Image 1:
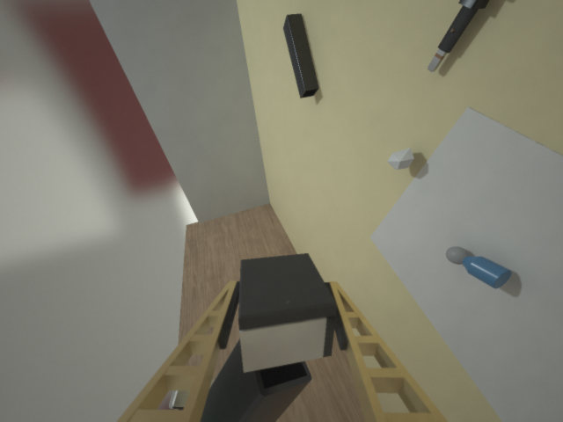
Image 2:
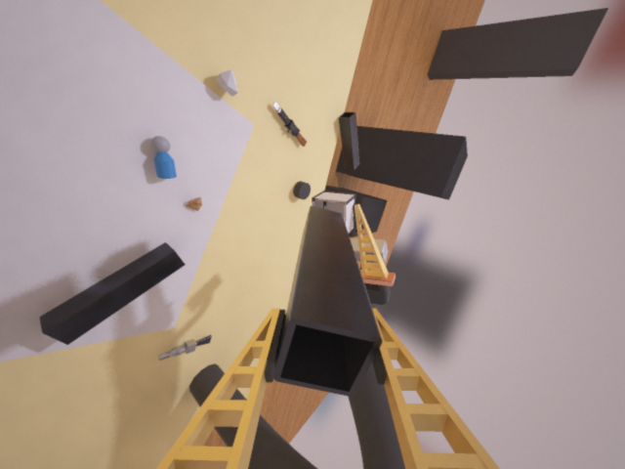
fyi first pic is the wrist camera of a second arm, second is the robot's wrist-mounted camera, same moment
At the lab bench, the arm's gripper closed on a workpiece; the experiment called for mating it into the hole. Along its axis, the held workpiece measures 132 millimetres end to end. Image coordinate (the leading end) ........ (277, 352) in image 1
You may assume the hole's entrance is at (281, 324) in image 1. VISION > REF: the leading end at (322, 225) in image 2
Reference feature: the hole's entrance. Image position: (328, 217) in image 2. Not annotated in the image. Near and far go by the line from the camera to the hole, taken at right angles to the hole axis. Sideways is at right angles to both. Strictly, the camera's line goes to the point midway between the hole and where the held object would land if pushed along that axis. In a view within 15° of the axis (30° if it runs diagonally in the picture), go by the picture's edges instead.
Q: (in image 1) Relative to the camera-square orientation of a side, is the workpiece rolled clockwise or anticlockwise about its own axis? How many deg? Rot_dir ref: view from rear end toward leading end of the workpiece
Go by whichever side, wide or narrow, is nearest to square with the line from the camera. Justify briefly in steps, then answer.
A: Across its leading end, its midline runs from (267, 325) to (289, 388)
Square to the camera, that would run from (256, 330) to (300, 378)
So it's rolled about 31° anticlockwise
=> 31° anticlockwise
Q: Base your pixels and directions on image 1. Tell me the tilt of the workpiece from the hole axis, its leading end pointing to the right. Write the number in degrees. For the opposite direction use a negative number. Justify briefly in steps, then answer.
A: Leading end at (277, 352)
50 mm back along its center line: (239, 405)
If it were straight, that would be at (278, 411)
The difference has a component of 38.4 px to the left
At about 1.69 px/mm, that's 38.4 / 1.69 = 22.7 mm
Its rear end leans asin(22.7 / 50) = 27° that way, so its leading end points to the right
=> 27
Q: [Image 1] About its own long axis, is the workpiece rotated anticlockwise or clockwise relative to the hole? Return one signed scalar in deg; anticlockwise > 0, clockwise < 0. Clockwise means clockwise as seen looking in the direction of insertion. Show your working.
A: Across its leading end, its midline runs from (267, 325) to (289, 388)
Matched to the hole, that would run from (273, 325) to (281, 388)
So it's rolled about 16° clockwise
=> -16
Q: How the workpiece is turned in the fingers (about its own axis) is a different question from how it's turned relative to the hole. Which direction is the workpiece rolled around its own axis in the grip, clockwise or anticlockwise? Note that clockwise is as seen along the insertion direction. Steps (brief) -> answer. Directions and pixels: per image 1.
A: Across its leading end, its midline runs from (267, 325) to (289, 388)
Square in the fingers, that would run from (273, 325) to (281, 388)
So it's rolled about 16° clockwise
=> clockwise
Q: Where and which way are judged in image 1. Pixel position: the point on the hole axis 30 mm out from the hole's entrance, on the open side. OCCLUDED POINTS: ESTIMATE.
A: (281, 366)
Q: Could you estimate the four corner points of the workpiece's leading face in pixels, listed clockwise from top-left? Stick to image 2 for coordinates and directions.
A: (310, 205), (343, 213), (333, 243), (301, 235)
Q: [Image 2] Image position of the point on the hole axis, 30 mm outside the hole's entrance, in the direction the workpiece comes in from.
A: (313, 229)
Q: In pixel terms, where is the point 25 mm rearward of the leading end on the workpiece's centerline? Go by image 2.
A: (322, 235)
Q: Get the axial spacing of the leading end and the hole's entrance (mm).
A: 18.7
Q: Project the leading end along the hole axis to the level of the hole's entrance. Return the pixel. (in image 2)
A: (330, 217)
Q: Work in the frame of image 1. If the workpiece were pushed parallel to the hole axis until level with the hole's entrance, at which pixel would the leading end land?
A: (276, 325)
